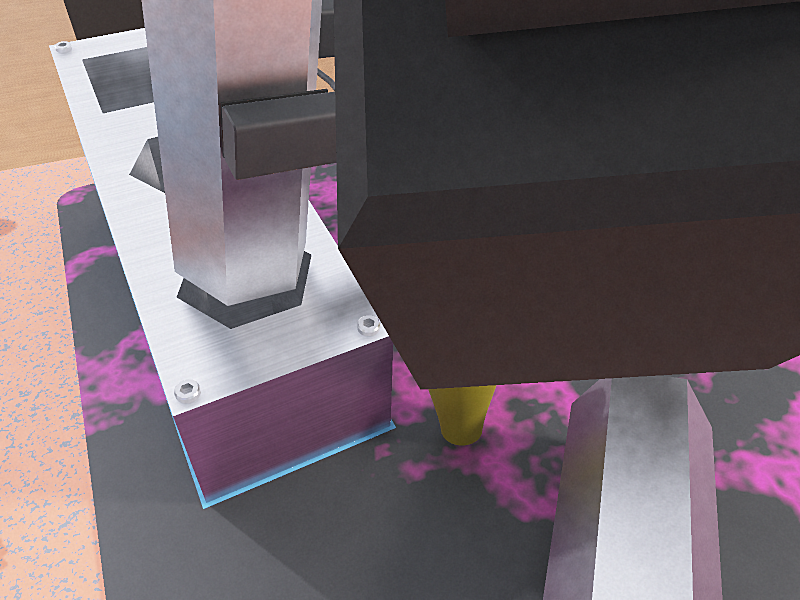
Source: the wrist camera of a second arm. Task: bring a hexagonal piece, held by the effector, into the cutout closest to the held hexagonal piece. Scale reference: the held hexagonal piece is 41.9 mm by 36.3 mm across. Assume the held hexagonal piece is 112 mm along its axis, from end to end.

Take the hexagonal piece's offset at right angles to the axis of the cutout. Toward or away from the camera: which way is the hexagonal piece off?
Away from the camera
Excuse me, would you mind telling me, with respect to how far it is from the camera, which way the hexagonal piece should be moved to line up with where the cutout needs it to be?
Nearer the camera
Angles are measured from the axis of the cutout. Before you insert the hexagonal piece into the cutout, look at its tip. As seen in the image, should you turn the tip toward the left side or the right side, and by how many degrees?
The right side, 6.7 degrees
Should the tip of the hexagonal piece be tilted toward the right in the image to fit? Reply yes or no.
yes
